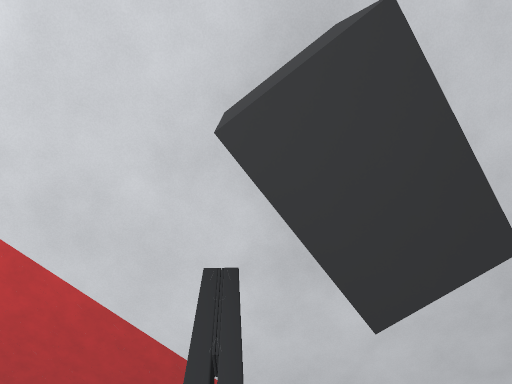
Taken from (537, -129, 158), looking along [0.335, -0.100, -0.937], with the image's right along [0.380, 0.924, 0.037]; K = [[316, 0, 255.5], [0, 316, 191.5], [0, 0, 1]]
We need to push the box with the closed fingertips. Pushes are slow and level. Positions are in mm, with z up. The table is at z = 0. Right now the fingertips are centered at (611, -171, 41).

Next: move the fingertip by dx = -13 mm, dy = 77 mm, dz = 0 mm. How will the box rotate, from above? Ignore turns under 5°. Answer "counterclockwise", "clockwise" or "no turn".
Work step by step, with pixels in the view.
The push goes from (222, 280) to (383, 190).
In the view, it goes mostly right.
The center of mass is at (355, 173). Projected to the push's height, it's at (365, 182).
The push's line passes below the center of mass.
Pushing right, below the center of mass, turns it counterclockwise.
Answer: counterclockwise

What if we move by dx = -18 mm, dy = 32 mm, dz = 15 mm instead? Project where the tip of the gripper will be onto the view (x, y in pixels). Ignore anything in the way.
(278, 237)
